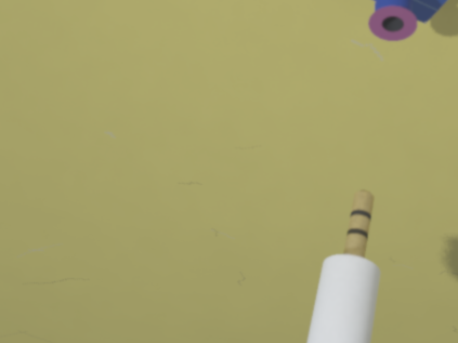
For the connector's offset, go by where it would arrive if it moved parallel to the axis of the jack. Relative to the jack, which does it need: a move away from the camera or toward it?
toward
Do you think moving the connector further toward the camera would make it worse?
No
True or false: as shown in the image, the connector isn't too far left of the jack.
False
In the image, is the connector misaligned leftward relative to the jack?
Yes
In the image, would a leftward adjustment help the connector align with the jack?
No
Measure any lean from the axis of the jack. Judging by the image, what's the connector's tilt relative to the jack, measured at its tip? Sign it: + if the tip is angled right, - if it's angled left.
6°
